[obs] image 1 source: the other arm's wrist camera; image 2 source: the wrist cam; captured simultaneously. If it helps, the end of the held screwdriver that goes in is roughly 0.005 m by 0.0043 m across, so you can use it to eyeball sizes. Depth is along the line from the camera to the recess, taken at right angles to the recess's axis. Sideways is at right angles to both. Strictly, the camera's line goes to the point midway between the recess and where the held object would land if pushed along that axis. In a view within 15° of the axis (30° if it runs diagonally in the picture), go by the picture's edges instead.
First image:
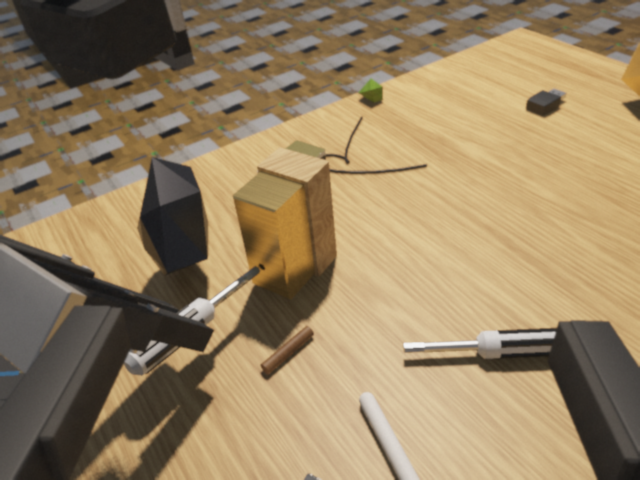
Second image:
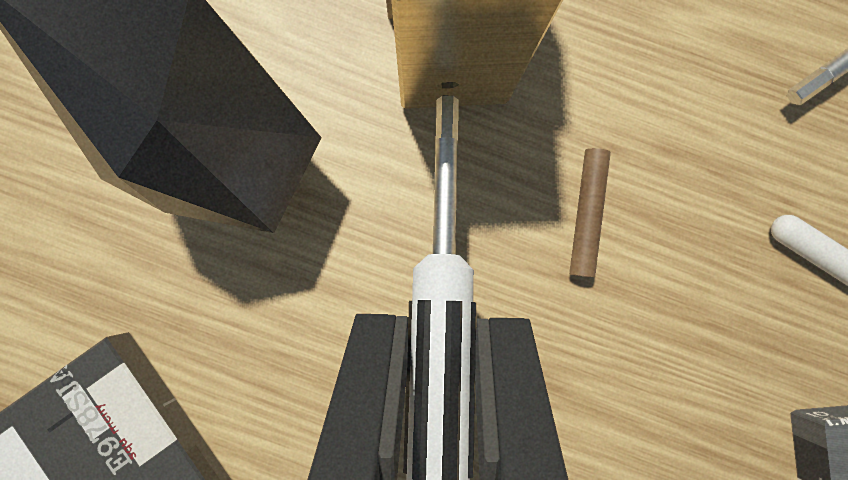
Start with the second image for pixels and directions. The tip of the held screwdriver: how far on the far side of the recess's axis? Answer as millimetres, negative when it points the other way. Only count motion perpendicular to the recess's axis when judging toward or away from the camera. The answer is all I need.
-0.9
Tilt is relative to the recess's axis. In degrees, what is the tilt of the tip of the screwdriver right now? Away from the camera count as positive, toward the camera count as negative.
+5°
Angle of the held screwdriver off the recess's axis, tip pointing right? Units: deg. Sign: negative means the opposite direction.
4
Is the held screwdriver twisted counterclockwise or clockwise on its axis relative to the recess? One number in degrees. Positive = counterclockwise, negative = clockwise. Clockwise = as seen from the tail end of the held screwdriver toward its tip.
2
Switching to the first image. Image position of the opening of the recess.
(261, 266)
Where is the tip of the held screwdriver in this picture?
(257, 269)
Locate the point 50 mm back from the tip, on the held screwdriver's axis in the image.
(189, 321)
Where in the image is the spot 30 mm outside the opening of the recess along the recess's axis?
(227, 302)
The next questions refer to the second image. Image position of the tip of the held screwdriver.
(447, 98)
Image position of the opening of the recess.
(448, 85)
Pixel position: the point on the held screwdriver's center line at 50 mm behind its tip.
(442, 320)
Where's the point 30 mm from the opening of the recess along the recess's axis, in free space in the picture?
(455, 215)
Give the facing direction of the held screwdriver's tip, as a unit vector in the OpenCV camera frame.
[0.03, -0.99, 0.14]
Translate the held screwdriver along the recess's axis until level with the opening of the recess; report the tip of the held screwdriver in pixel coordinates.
(447, 84)
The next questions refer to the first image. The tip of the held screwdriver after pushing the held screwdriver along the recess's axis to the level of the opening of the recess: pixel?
(261, 265)
